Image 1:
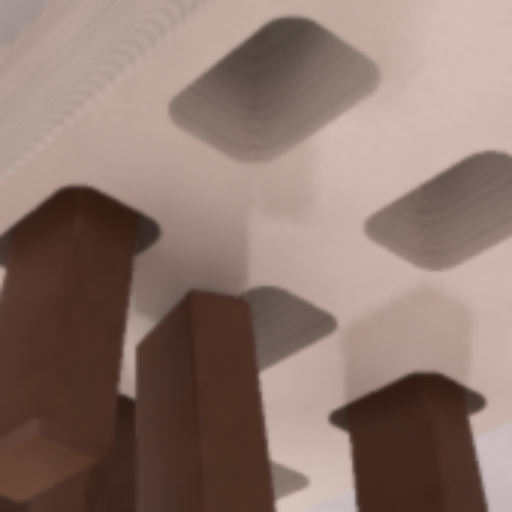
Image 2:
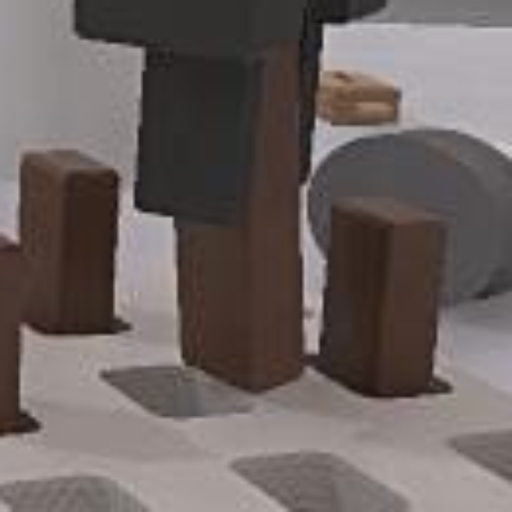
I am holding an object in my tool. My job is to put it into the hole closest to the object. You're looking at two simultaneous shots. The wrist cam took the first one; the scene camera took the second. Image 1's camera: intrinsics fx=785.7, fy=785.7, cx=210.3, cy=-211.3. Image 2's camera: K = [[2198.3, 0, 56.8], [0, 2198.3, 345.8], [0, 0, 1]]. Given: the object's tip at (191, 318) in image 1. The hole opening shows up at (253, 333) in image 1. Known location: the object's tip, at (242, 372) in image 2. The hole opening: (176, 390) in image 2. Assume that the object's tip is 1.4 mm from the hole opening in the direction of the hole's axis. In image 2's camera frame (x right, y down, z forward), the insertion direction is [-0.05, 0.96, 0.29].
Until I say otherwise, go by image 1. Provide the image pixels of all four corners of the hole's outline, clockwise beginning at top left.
(160, 343), (265, 279), (349, 324), (241, 382)
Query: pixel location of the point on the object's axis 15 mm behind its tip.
(200, 457)
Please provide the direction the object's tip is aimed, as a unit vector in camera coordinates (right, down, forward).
[-0.10, -0.54, 0.84]
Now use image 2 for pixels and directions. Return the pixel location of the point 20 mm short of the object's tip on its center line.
(237, 233)
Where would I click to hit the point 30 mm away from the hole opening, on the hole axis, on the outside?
(191, 171)
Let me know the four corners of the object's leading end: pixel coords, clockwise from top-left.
(187, 365), (230, 350), (298, 379), (254, 395)
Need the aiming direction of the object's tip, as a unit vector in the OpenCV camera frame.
[0.07, 0.93, 0.37]
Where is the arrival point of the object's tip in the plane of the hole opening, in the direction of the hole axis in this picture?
(241, 382)
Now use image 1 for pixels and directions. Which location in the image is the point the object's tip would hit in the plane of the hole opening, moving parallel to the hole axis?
(191, 307)
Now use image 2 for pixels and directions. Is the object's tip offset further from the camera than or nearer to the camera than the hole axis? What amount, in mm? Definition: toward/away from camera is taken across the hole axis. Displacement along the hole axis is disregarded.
further, 6 mm
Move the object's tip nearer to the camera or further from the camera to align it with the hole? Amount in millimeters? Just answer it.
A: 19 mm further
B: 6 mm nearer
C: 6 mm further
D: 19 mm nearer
B
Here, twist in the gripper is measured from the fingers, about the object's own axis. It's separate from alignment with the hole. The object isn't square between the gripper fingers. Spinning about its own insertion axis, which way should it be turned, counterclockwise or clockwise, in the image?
counterclockwise
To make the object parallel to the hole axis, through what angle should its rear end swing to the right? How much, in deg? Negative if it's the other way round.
6
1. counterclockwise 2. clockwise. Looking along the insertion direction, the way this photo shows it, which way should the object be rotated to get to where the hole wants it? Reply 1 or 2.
2
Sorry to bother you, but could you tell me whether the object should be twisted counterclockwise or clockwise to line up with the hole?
Clockwise
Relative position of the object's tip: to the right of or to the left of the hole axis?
right
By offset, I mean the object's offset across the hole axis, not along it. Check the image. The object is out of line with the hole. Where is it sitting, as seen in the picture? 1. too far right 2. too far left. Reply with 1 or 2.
1
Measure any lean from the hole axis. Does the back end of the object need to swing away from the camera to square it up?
Yes
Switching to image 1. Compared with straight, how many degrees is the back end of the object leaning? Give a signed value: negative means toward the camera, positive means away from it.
+4°
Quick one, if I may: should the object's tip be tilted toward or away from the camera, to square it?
Away
